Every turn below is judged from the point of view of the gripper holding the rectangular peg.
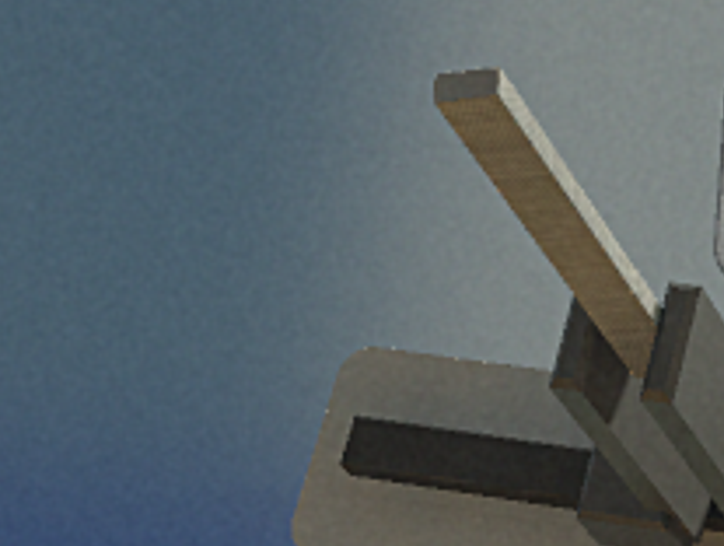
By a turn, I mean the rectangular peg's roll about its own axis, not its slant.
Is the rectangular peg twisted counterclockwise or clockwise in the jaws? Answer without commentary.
clockwise
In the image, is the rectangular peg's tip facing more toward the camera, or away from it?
toward
